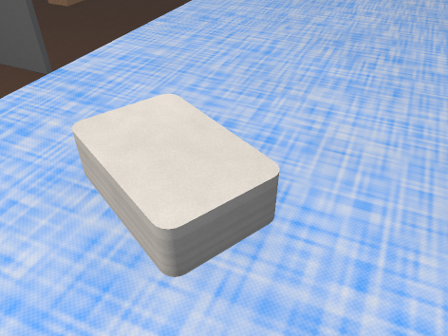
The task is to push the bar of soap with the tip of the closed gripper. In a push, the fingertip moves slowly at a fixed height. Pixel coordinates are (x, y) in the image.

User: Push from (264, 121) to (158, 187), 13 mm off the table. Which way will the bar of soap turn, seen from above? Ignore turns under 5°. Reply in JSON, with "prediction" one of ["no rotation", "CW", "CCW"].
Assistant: {"prediction": "CW"}
